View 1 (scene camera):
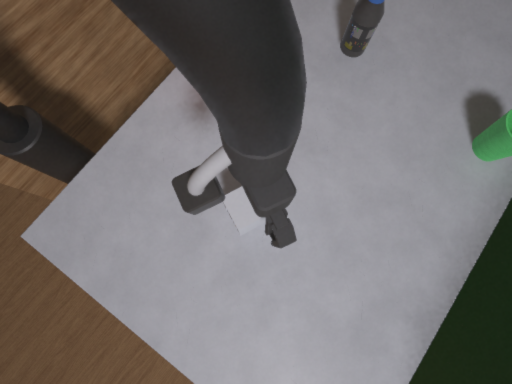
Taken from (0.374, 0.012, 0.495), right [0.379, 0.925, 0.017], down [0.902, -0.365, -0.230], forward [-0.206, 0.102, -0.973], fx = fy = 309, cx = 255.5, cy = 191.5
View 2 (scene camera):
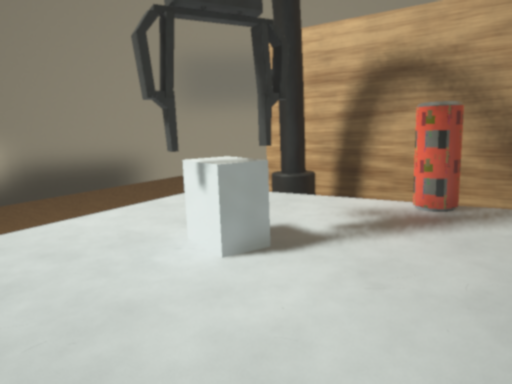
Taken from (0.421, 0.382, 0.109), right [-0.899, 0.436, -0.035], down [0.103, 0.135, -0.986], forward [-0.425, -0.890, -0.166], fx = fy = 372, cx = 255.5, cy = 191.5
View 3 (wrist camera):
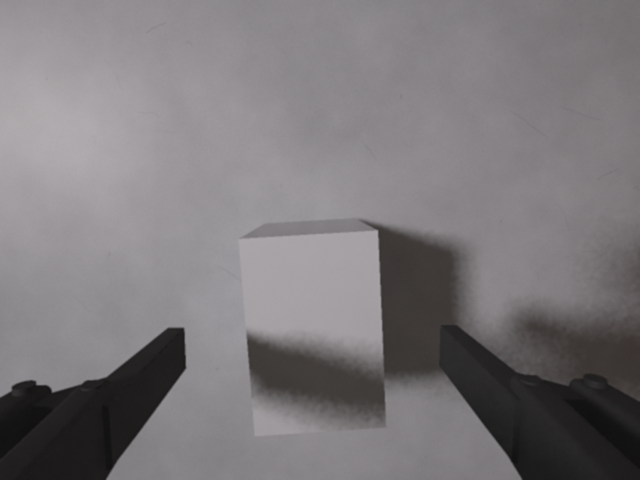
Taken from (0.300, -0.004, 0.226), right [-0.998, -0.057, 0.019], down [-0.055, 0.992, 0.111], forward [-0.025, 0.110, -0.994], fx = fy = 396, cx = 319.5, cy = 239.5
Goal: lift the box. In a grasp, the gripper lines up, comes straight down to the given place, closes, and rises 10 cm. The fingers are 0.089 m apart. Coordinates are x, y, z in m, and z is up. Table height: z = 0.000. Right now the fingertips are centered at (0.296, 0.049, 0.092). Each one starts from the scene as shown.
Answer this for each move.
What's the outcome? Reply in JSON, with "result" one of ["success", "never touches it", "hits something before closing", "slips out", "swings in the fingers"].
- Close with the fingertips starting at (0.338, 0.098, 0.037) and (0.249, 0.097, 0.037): {"result": "slips out"}
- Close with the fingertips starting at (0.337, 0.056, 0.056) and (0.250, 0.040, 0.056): {"result": "success"}
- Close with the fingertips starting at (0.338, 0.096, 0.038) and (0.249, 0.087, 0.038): {"result": "success"}
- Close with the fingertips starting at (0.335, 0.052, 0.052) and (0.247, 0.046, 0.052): {"result": "success"}
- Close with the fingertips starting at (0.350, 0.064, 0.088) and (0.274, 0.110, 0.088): {"result": "never touches it"}
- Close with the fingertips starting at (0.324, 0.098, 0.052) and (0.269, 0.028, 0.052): {"result": "hits something before closing"}
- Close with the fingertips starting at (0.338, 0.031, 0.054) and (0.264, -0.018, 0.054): {"result": "slips out"}
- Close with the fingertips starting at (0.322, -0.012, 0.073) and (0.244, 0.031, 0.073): {"result": "slips out"}
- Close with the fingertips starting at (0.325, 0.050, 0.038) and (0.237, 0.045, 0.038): {"result": "success"}
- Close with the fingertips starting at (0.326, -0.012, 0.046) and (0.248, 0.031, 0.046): {"result": "slips out"}
